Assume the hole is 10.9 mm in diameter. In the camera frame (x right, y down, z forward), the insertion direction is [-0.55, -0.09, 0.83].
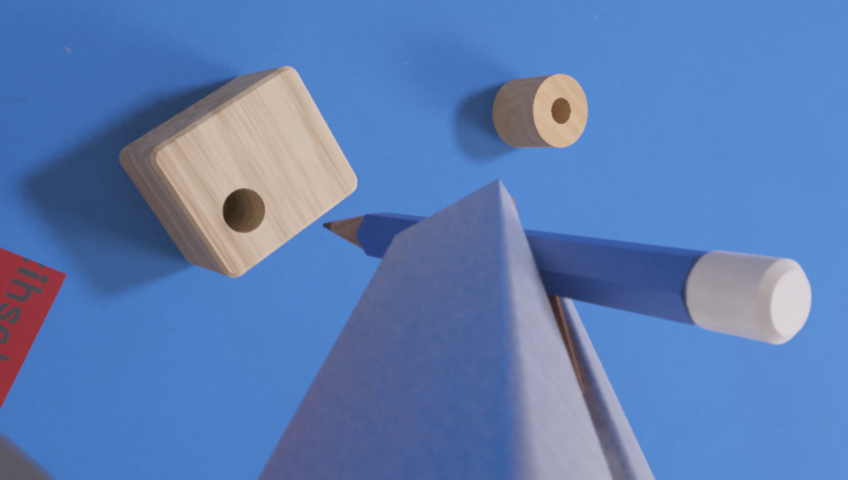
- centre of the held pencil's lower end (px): [324, 225]
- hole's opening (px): [244, 210]
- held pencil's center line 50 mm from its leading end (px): [477, 250]
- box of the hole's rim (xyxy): [222, 188, 265, 233]
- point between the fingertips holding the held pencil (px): [476, 248]
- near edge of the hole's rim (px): [222, 207]
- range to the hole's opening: 20.8 cm
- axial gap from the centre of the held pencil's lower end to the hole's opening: 45.0 mm
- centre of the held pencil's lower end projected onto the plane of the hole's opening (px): [240, 211]
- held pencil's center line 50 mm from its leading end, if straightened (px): [476, 249]

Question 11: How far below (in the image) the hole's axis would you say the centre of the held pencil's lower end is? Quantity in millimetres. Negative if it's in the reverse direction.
0.4

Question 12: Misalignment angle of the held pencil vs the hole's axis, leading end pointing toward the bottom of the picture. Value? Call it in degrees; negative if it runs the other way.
-0.2
